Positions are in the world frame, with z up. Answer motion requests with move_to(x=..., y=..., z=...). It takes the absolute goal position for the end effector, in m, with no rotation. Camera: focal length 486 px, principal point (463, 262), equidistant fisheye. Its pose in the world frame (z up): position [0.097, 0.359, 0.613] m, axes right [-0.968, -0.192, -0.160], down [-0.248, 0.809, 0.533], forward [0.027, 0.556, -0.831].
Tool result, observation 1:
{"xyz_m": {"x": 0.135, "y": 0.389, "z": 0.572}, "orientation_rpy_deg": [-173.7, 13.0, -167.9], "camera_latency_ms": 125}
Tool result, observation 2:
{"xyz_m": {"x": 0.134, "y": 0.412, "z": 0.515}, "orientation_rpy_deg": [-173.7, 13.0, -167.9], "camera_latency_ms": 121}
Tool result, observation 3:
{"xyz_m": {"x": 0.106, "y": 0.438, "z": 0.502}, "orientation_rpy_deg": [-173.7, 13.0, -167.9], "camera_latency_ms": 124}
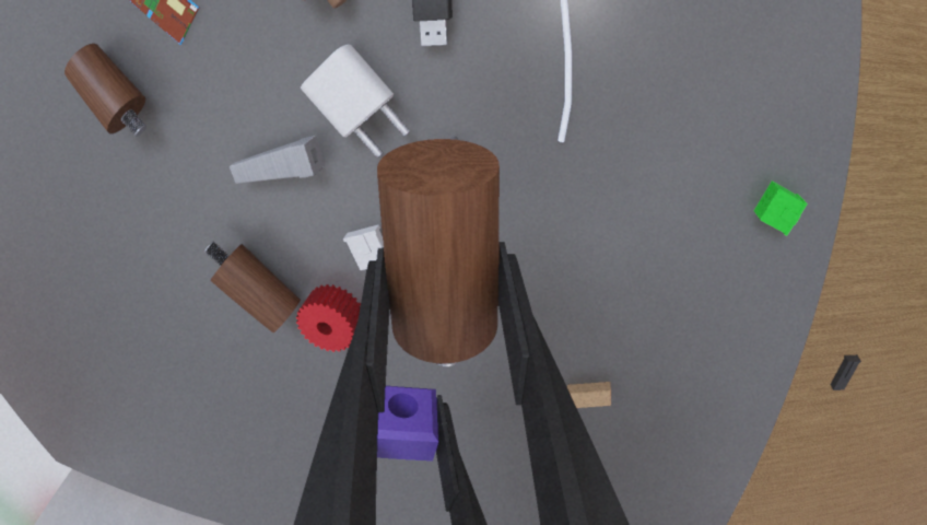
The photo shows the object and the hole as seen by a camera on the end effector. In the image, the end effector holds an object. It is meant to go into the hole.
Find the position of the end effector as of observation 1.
{"x": 0.135, "y": 0.389, "z": 0.572}
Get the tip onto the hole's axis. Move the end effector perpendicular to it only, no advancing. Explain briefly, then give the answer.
Now at {"x": 0.106, "y": 0.438, "z": 0.502}
Move by {"x": 0.011, "y": 0.000, "z": 0.003}
x: 0.106 + 0.011 = 0.117
y: 0.438 + 0.000 = 0.438
z: 0.502 + 0.003 = 0.505
Final answer: move_to(x=0.117, y=0.438, z=0.505)
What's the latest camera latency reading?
124 ms
